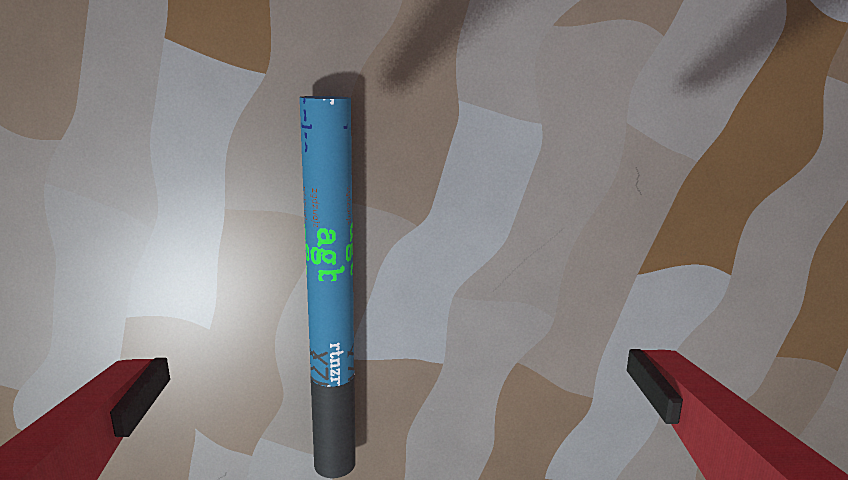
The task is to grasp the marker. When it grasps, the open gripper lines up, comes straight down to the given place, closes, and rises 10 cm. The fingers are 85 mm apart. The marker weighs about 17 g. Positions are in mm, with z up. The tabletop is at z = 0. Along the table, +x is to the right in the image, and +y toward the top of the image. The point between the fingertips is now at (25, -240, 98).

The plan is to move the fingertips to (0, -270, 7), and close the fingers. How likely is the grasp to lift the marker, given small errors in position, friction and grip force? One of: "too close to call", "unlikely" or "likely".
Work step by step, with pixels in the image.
Open fingertips: (211, 307) and (449, 304)
Their height above the table: 7 mm
Way in: clear.
The fingers overlap it by 9 mm from their tips.
Width at the pads: 15 mm
Once gripped, the pads press on it head-on.
Weight: about 17 g
Center of mass: (330, 301), 2 mm horizontally from the middle of where it's gripped
The pads can hold that.
Answer: likely

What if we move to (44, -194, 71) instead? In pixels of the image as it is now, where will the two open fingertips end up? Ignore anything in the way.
(286, 98) and (691, 98)

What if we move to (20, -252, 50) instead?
(226, 313) and (536, 308)
